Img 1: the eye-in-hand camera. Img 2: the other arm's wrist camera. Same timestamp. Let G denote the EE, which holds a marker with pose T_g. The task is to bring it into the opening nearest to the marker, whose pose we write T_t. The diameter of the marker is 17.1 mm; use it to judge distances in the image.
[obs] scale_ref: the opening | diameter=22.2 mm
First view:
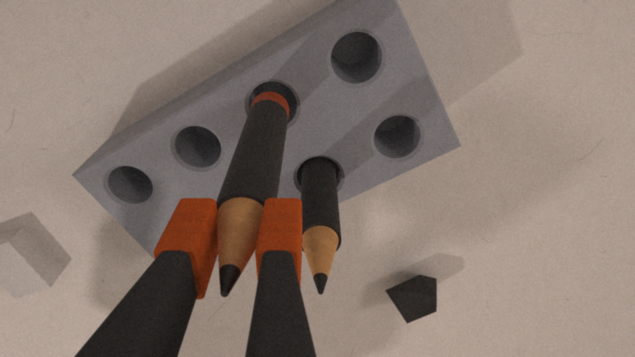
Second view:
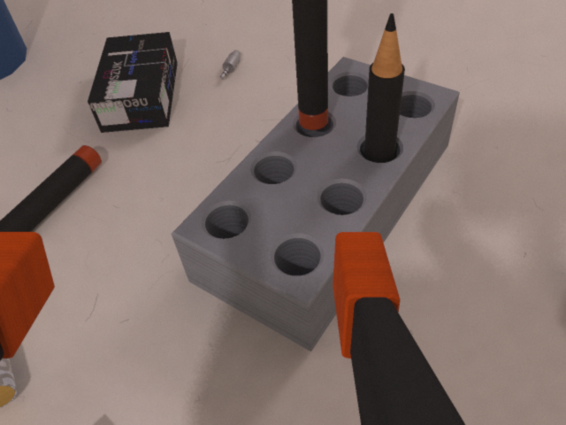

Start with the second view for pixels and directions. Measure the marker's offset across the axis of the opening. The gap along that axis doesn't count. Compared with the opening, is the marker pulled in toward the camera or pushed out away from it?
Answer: Pulled in

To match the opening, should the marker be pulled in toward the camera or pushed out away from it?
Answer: Pushed out
